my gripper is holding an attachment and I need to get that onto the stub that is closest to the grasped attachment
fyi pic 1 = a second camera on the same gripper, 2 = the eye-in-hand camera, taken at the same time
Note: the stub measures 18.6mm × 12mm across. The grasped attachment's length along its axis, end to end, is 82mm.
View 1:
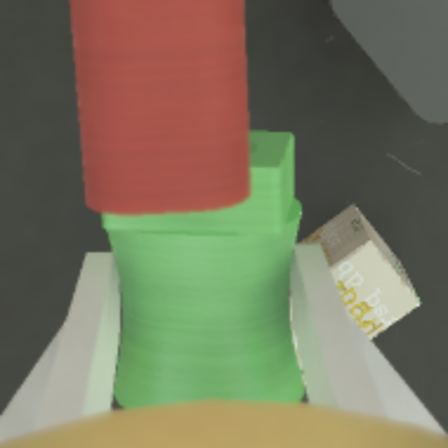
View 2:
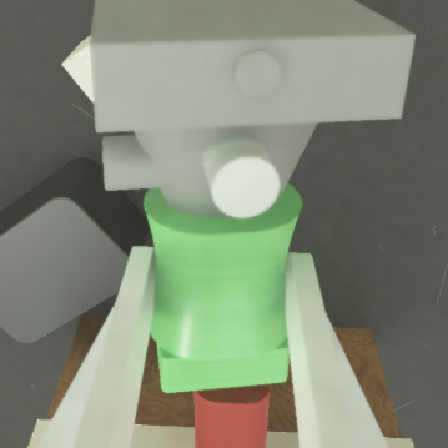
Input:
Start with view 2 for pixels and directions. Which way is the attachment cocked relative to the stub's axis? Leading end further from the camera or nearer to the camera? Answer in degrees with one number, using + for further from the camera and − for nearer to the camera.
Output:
+0.5
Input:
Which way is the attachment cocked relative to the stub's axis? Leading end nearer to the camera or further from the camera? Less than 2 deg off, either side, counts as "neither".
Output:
neither
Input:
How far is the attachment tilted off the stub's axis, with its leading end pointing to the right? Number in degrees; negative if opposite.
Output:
-0.7
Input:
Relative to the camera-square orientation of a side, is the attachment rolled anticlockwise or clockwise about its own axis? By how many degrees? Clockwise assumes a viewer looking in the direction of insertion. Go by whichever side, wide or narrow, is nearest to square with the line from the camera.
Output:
Anticlockwise, 10.6 deg
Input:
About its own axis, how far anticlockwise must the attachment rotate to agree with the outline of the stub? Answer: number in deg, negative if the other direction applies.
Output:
-10.6
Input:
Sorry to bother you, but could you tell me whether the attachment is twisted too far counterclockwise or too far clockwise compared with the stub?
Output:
Counterclockwise
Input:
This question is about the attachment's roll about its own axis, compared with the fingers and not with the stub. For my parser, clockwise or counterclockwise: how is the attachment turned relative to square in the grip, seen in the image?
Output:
counterclockwise
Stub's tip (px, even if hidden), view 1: [173, 88]
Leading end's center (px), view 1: [199, 147]
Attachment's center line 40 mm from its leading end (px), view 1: [208, 374]
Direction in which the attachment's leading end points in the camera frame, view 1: [-0.04, -0.97, -0.24]
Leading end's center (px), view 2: [218, 351]
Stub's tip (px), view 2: [231, 383]
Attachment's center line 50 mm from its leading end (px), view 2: [223, 165]
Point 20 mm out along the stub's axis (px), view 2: [233, 320]
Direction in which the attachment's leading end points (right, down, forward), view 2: [0.00, 0.90, 0.44]
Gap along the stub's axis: 10 mm
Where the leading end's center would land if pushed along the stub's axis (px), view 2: [217, 382]
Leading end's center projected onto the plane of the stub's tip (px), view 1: [196, 87]
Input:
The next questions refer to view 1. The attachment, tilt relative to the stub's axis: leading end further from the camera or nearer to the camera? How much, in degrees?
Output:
Further, 0.5 deg
